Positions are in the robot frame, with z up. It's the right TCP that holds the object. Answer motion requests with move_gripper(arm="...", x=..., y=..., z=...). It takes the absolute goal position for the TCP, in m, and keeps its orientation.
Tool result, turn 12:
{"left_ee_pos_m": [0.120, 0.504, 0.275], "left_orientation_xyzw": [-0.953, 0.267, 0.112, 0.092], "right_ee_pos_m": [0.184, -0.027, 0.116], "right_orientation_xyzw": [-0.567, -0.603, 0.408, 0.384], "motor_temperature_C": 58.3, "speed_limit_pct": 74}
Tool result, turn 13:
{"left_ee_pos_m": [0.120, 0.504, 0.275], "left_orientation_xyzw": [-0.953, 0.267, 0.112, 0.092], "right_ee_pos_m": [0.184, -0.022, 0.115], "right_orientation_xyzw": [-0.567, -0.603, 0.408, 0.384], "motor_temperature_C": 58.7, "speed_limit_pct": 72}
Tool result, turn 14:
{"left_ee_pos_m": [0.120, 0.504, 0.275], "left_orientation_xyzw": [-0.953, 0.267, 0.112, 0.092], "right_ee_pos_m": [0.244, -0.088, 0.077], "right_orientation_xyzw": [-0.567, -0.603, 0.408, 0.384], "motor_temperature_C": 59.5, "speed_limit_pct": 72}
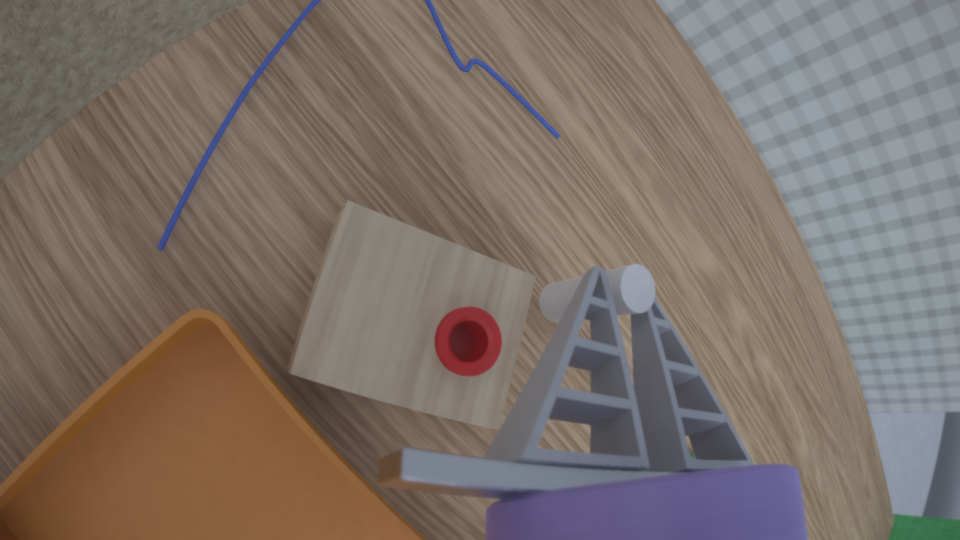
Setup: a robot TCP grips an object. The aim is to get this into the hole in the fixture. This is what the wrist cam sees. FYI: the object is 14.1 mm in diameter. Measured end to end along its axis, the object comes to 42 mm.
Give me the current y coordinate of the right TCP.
-0.088

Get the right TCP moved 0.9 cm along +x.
move_gripper(arm="right", x=0.253, y=-0.088, z=0.077)

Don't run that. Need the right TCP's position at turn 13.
[0.184, -0.022, 0.115]
